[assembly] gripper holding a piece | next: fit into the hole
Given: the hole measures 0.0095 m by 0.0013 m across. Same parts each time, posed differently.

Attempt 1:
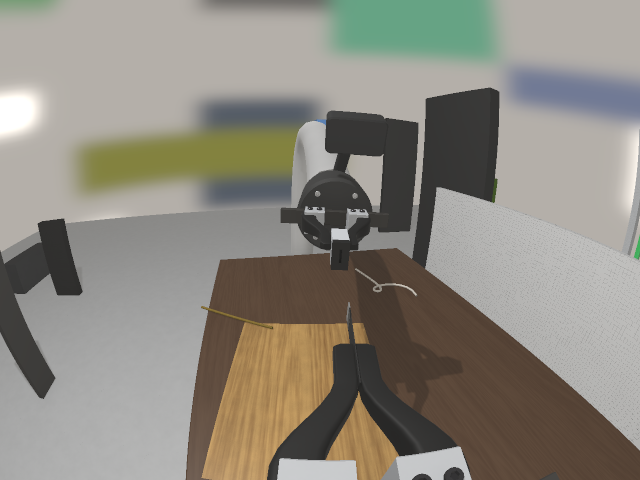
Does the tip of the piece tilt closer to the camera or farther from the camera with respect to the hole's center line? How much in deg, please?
0°

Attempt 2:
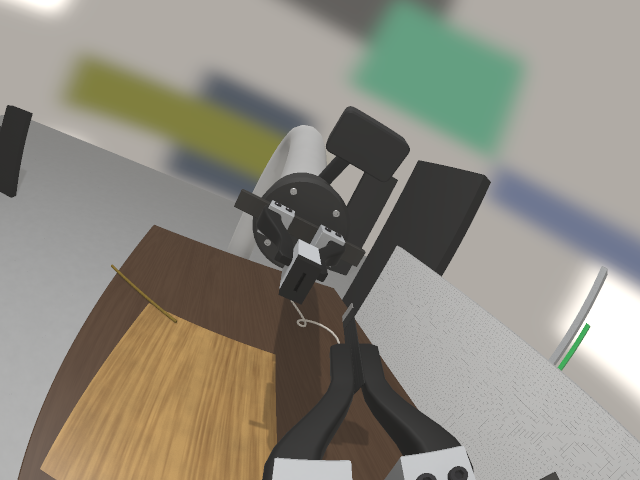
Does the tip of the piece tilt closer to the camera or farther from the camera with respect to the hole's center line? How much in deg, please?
3° closer

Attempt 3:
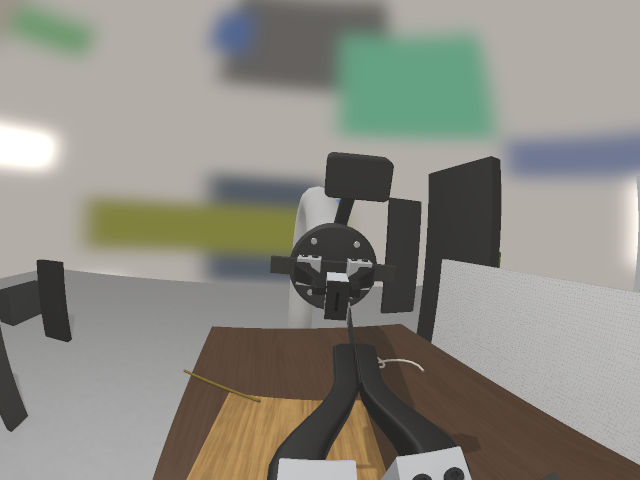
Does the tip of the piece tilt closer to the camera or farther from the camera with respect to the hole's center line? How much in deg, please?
17° closer
